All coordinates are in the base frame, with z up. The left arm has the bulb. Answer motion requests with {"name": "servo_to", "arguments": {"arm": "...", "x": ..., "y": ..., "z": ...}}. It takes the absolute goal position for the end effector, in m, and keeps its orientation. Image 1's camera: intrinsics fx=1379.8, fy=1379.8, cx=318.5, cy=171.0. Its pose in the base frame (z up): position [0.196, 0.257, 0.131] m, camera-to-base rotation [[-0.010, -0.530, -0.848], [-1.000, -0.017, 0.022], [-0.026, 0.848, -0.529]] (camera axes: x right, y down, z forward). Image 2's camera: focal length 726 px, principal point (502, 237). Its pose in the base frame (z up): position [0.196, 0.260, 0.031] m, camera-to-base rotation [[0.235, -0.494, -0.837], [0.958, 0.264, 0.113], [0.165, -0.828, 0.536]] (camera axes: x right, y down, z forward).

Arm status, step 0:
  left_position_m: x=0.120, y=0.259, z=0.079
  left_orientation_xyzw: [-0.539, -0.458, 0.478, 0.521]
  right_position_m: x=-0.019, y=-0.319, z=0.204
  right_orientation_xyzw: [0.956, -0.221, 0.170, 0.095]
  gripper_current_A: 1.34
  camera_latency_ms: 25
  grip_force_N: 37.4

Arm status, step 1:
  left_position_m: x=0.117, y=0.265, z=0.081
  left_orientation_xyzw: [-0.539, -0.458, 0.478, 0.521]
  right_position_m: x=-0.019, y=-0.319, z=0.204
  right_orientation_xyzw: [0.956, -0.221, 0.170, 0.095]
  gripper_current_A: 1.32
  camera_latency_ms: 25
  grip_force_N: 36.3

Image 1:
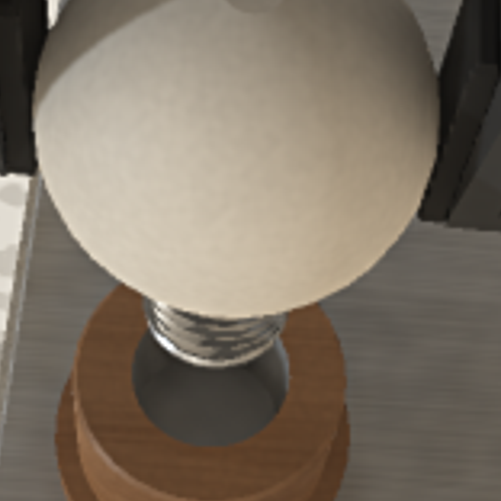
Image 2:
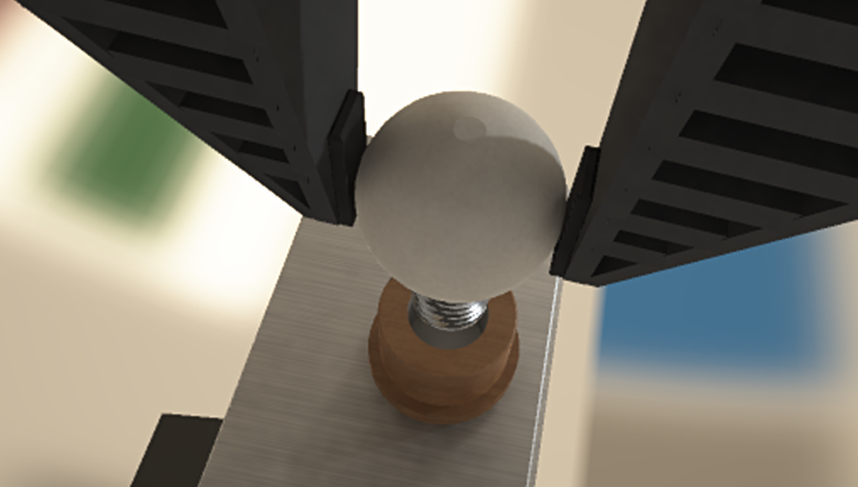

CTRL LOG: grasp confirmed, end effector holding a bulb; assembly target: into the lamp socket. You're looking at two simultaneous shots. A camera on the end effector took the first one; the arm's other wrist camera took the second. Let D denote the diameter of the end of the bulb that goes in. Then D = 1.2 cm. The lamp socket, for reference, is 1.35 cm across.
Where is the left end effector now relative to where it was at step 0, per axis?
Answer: x=-0.003, y=0.006, z=0.002

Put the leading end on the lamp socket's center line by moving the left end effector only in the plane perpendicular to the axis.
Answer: {"name": "servo_to", "arguments": {"arm": "left", "x": 0.117, "y": 0.265, "z": 0.083}}

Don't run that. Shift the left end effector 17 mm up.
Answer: {"name": "servo_to", "arguments": {"arm": "left", "x": 0.117, "y": 0.265, "z": 0.098}}
